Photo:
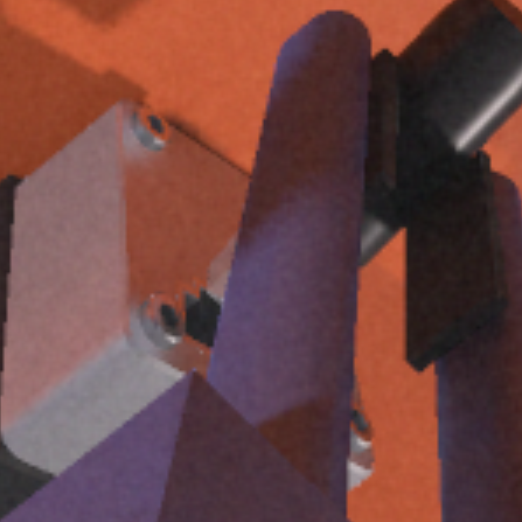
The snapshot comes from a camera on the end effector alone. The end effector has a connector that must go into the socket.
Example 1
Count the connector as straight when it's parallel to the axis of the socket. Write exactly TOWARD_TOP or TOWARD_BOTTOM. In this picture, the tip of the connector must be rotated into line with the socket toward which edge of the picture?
TOWARD_TOP

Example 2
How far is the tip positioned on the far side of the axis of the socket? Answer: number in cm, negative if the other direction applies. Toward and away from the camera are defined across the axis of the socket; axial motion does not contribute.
-0.44

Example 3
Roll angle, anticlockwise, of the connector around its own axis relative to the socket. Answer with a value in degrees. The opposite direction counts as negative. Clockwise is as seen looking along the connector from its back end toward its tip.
-20

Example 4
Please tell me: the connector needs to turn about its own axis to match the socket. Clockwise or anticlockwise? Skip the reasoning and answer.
anticlockwise

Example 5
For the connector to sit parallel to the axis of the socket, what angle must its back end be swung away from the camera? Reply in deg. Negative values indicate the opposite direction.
-3

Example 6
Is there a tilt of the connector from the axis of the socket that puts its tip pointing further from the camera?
no
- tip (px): (240, 305)
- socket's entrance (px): (216, 329)
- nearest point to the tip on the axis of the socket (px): (256, 298)
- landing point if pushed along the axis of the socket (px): (199, 338)
